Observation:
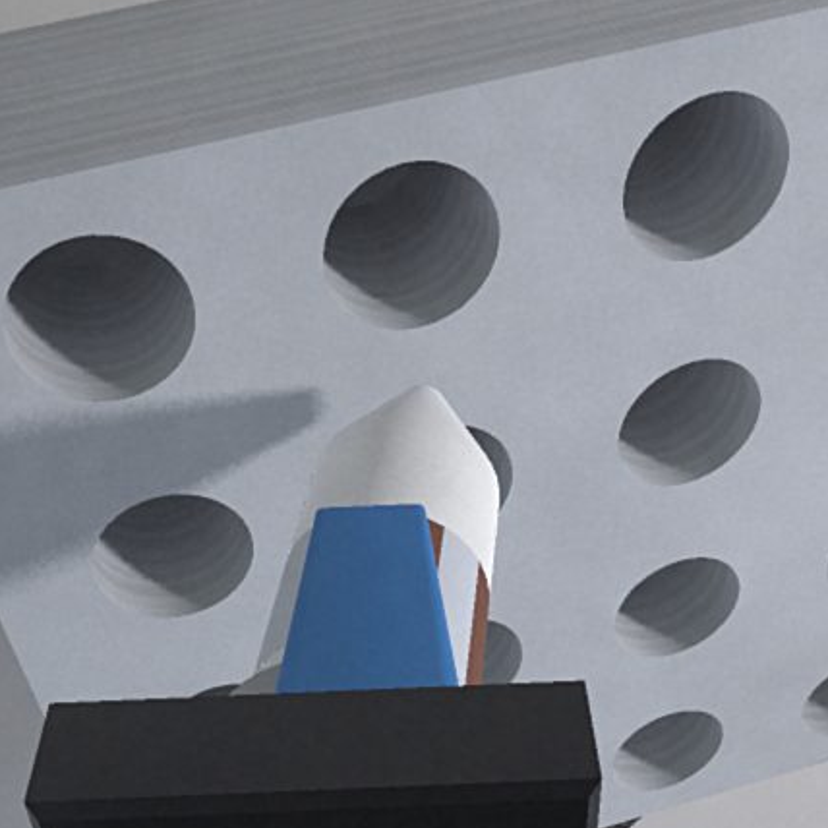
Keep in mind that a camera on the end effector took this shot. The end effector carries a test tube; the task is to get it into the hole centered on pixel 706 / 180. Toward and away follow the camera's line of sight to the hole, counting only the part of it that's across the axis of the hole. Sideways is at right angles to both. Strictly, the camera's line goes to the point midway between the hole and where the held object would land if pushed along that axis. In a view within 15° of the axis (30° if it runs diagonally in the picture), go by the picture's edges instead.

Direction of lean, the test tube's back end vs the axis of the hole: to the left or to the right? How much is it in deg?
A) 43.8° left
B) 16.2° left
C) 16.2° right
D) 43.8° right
B
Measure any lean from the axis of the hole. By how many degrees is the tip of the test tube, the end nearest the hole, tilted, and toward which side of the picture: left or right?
16.2° to the right
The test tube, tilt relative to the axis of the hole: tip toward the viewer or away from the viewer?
away
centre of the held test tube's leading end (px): (422, 403)
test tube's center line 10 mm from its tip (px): (414, 445)
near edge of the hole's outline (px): (670, 113)
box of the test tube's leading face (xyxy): [401, 384, 443, 421]
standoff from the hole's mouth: 8.4 mm
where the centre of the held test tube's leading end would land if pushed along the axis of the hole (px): (405, 368)
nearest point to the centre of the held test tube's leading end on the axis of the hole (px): (734, 209)
